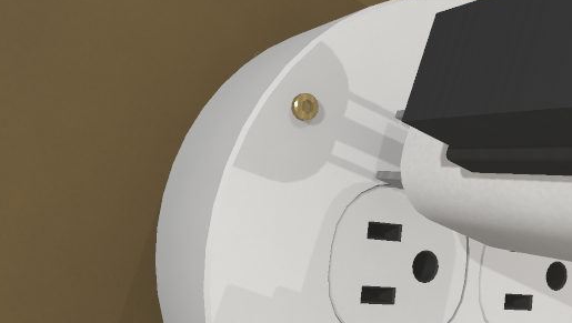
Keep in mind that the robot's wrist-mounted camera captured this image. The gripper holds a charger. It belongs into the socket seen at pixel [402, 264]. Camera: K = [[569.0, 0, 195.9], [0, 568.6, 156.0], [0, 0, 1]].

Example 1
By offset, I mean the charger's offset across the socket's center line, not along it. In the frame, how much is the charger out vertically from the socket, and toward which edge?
21.4 mm, toward the top edge
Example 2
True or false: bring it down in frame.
True
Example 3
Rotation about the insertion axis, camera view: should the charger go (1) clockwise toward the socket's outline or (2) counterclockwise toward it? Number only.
2
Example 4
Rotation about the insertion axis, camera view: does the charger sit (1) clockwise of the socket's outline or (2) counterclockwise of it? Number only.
1
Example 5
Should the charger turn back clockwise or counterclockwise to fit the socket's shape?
counterclockwise
